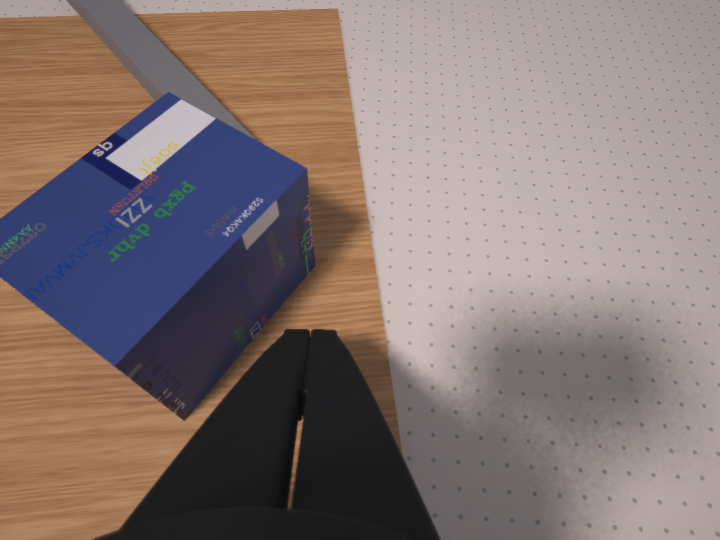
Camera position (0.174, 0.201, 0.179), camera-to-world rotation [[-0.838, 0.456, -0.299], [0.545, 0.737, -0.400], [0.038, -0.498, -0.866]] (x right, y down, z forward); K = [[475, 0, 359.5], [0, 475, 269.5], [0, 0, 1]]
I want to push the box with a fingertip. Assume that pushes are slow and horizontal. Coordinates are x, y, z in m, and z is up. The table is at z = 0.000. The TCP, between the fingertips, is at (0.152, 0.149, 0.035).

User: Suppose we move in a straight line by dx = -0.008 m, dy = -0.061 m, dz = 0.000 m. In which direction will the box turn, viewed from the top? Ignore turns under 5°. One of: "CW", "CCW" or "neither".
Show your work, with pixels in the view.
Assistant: The push goes from (310, 342) to (247, 202).
In the view, it goes mostly up.
The center of mass is at (176, 258). Projected to the push's height, it's at (172, 252).
The push's line passes right of the center of mass.
Pushing up, right of the center of mass, turns it counterclockwise.
Answer: CCW

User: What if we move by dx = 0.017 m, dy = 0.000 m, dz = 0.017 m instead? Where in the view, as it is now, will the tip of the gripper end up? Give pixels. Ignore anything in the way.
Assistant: (254, 350)
